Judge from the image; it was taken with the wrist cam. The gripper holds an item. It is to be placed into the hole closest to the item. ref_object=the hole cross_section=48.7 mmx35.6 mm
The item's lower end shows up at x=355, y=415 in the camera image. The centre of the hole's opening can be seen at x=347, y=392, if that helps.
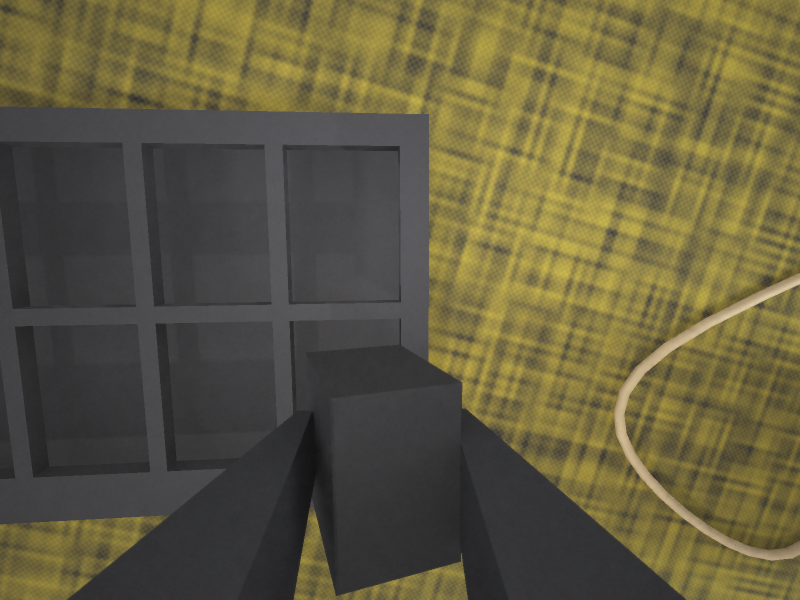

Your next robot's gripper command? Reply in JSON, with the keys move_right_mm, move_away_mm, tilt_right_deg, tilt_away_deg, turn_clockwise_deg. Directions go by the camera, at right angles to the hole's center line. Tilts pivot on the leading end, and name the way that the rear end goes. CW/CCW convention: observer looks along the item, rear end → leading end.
{"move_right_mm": -3.1, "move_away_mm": -2.7, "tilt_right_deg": -14, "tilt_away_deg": 3, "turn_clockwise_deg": 0}
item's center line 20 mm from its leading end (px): x=373, y=443
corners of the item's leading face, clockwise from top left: x=306, y=353, x=397, y=345, x=398, y=471, x=311, y=487
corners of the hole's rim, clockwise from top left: x=289, y=320, x=400, y=318, x=401, y=460, x=295, y=465
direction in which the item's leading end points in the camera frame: [-0.33, -0.10, 0.94]
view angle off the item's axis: 25 degrees
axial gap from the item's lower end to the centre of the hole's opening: 11.9 mm
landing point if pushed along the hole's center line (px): x=356, y=401
